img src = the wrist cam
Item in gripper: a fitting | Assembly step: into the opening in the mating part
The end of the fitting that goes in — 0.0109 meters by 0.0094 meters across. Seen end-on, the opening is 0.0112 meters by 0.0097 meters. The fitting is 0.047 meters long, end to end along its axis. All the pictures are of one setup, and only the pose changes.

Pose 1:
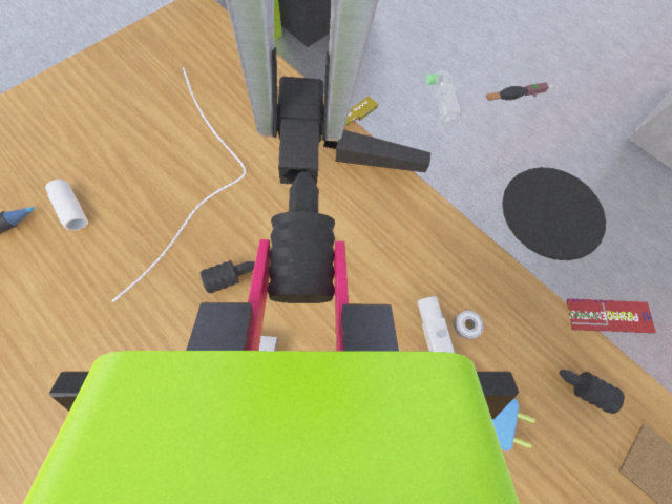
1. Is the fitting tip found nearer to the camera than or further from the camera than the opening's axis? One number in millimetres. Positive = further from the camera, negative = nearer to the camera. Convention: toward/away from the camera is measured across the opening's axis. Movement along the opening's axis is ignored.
-3.4
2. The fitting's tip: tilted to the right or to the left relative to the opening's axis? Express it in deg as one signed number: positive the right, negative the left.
0

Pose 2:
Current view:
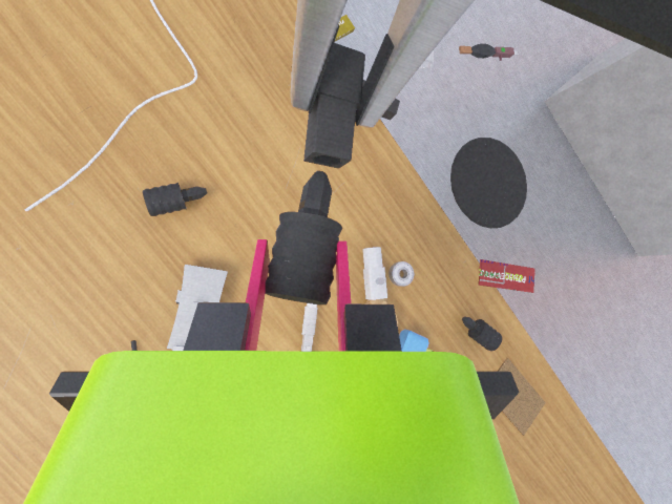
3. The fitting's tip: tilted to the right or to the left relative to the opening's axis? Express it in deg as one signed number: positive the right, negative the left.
5

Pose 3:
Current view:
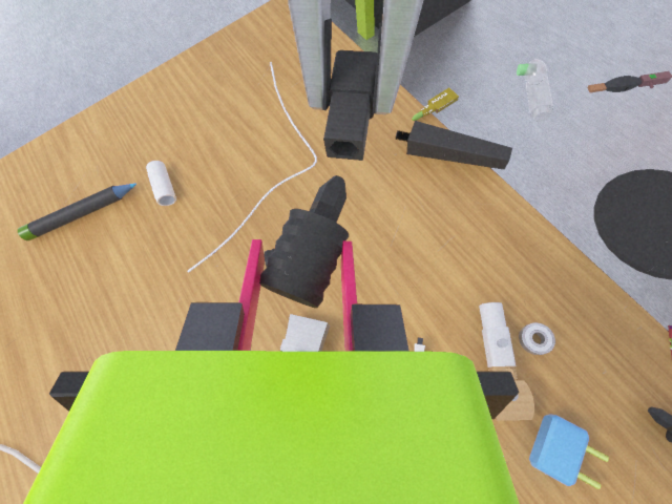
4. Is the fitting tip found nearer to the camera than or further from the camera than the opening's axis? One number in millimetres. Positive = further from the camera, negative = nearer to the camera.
0.0
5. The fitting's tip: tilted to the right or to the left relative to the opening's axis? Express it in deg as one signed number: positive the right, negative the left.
13
